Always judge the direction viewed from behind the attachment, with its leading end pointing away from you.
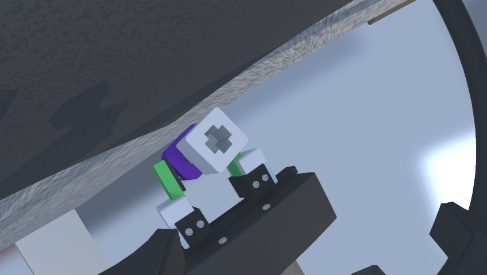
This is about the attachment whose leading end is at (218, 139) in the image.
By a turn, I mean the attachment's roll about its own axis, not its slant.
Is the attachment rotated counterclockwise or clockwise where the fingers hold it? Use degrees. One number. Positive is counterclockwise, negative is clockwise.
-16.0
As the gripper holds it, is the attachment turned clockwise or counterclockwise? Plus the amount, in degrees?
Clockwise, 16.0°
